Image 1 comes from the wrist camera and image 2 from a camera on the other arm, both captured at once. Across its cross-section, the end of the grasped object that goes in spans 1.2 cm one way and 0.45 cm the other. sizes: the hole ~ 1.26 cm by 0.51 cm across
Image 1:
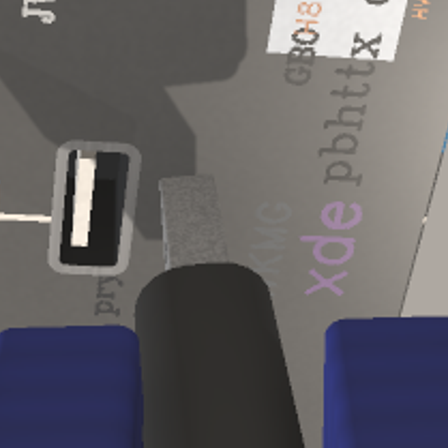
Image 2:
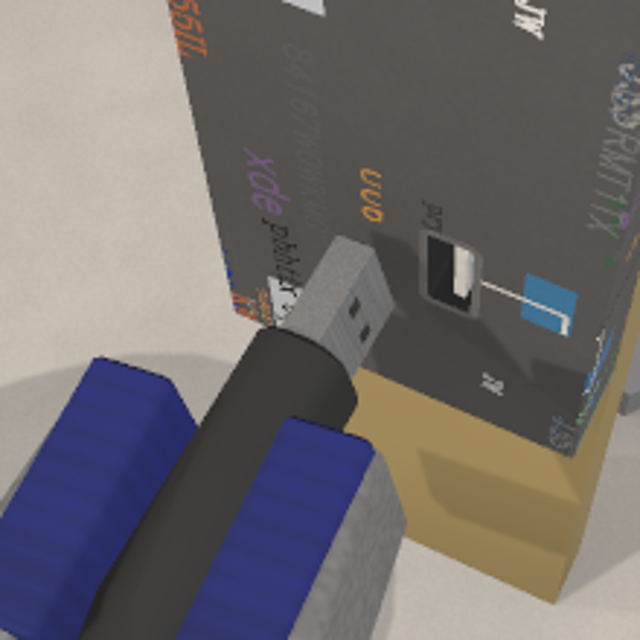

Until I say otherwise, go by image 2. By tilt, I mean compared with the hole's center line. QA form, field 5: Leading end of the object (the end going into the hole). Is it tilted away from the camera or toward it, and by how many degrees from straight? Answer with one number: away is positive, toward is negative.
-4°

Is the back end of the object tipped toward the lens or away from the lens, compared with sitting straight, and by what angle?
Away from the lens, 4°

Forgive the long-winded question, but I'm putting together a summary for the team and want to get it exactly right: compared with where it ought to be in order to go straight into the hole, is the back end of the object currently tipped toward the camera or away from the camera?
Away

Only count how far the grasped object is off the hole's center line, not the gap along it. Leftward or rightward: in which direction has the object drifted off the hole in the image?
Leftward

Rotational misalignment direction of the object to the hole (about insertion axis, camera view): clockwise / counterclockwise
counterclockwise

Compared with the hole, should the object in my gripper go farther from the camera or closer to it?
It should go closer to the camera.

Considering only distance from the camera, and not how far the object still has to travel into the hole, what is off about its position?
It is too far from the camera
